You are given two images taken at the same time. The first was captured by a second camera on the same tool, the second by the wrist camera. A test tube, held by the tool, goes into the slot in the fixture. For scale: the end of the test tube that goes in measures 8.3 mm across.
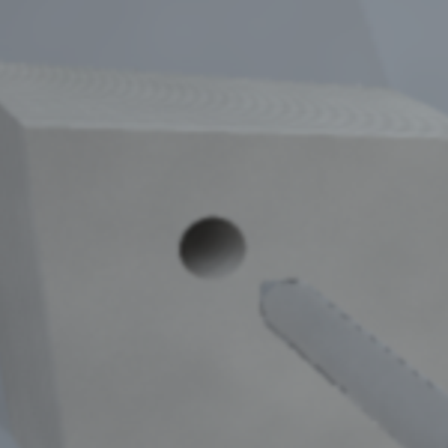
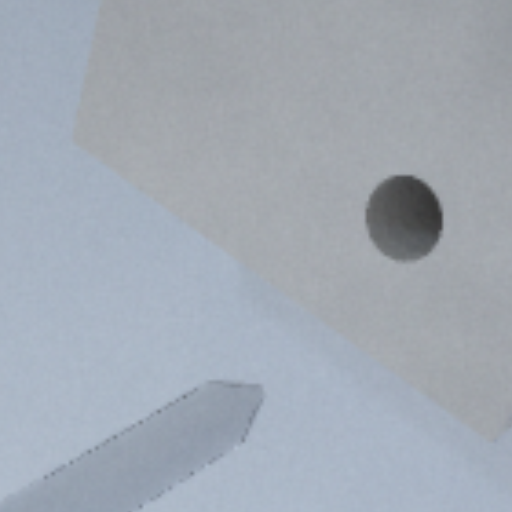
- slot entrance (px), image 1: [213, 248]
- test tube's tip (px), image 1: [266, 287]
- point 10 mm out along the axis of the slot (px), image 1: [237, 269]
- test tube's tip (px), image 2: [258, 391]
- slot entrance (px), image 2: [403, 219]
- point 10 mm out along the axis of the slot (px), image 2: [362, 241]
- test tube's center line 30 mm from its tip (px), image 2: [86, 497]
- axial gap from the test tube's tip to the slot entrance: 3.66 cm
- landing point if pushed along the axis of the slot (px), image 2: [418, 293]
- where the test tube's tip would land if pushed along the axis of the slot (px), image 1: [170, 207]

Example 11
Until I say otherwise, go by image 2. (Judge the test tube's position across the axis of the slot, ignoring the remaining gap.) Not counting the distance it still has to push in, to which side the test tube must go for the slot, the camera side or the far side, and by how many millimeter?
To the camera side, 2.9 mm.

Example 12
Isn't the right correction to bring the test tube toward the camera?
Yes

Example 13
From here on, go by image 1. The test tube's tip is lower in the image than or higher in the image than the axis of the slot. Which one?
higher
